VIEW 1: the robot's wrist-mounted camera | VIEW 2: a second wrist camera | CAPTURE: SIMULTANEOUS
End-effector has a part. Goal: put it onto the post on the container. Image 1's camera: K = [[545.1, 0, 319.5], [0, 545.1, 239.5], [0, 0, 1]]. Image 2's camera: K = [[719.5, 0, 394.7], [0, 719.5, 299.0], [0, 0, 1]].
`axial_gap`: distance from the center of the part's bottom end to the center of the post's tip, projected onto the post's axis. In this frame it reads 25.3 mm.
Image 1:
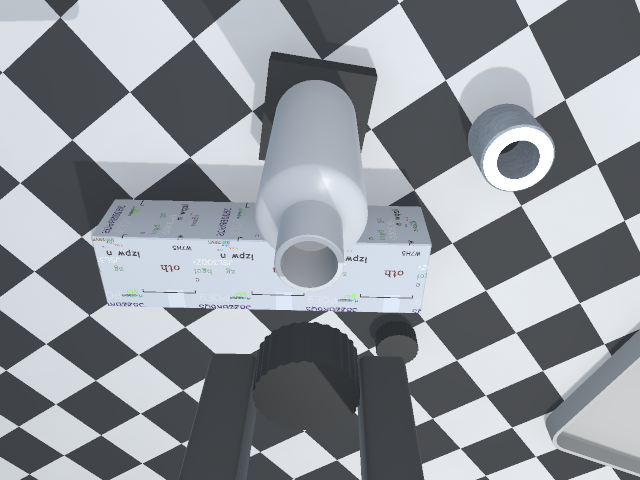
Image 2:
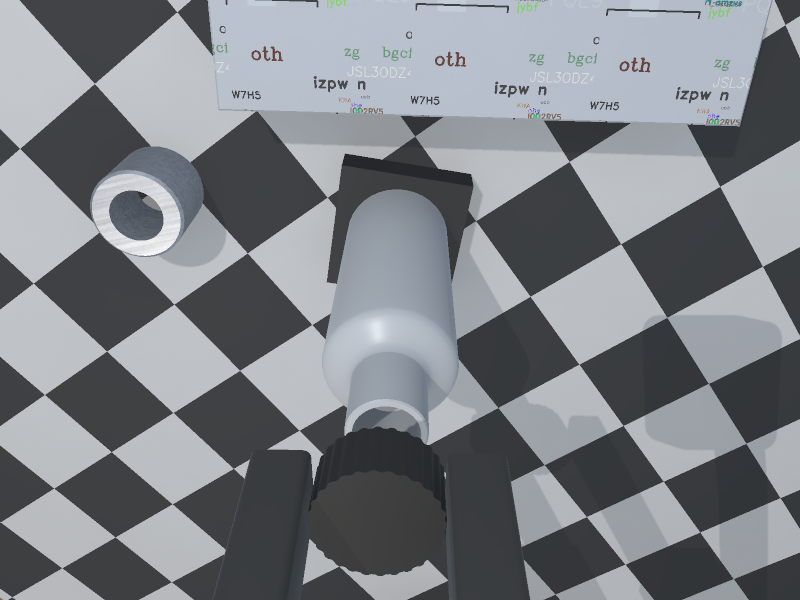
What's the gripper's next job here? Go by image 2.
Swing the part's tail end 3° away from the camera, pivoting on its leading end. Move the part 1 mm right and 10 mm away from the camera. Then push it straight on.
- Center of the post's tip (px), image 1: (309, 265)
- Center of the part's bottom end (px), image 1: (307, 357)
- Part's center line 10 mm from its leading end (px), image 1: (306, 390)
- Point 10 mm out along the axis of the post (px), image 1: (308, 287)
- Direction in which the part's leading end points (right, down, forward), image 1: [0.00, -0.59, 0.81]
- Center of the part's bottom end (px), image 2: (380, 479)
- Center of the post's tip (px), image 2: (386, 434)
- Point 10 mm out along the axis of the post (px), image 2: (384, 464)
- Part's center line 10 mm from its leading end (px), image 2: (377, 516)
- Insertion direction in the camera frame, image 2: [0.03, -0.49, 0.87]
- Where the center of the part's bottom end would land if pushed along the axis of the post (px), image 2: (385, 399)
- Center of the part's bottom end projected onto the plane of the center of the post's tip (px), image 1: (310, 293)
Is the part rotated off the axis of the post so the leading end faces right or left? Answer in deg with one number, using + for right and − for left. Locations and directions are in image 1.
-1
